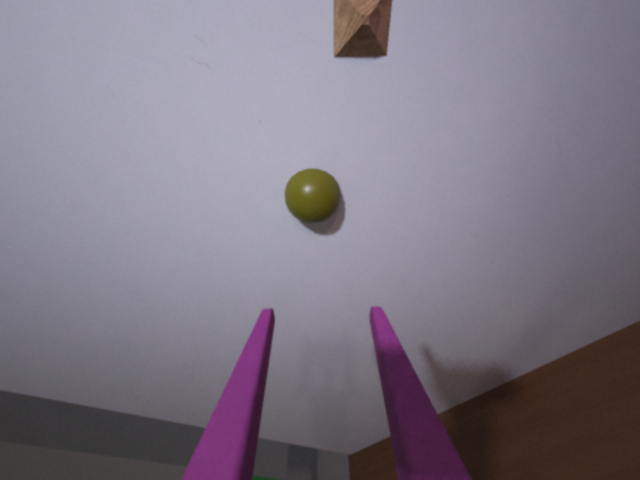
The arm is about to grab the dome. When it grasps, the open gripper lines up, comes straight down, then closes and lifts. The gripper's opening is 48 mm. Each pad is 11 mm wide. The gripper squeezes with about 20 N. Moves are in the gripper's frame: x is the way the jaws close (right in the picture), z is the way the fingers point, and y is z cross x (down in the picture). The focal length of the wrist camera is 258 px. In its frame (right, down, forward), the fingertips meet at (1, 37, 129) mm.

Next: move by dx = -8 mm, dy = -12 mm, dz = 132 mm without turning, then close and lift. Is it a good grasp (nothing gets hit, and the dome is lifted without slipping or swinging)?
No.
